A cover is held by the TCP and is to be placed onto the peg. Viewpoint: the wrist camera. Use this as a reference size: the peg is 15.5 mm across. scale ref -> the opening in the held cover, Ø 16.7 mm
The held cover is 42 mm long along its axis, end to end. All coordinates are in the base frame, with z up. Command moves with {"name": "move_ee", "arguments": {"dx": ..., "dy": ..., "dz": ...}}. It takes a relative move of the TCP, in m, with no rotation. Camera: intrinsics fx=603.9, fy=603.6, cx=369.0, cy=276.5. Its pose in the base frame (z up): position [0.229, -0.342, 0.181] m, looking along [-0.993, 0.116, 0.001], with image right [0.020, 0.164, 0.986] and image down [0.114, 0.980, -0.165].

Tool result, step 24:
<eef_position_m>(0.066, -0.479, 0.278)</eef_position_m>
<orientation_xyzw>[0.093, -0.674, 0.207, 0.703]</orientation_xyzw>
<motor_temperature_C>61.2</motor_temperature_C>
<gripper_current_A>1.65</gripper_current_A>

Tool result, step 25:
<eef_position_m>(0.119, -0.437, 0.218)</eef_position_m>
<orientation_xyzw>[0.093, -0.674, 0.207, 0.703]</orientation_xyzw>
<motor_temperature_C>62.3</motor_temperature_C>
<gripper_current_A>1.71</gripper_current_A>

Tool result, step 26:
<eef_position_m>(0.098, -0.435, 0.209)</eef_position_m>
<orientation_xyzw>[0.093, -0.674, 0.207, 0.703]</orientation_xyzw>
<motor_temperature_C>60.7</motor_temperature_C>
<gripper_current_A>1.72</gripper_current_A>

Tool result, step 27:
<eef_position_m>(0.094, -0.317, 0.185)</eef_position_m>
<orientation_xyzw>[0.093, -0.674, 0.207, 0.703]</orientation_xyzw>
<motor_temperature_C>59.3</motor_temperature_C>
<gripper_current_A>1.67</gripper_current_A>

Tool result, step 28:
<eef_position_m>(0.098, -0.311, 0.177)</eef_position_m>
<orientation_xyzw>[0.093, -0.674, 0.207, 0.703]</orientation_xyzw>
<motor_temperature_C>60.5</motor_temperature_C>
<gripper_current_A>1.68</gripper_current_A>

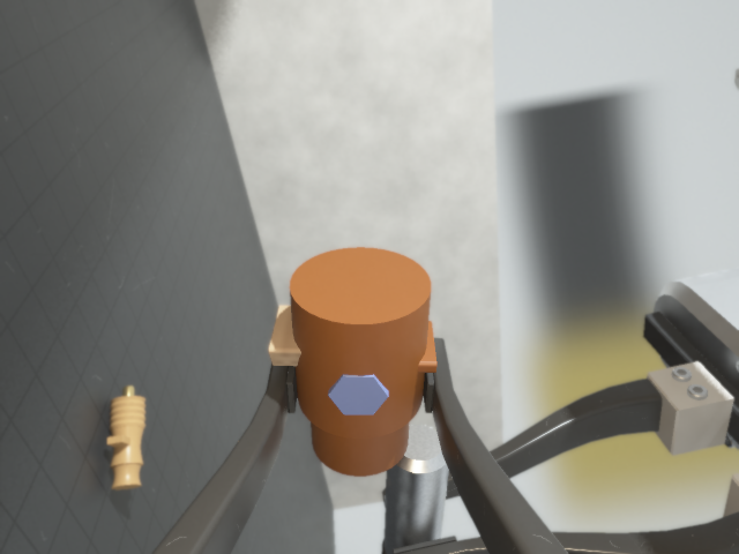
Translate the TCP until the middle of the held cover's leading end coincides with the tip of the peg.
{"name": "move_ee", "arguments": {"dx": -0.010, "dy": 0.007, "dz": 0.013}}
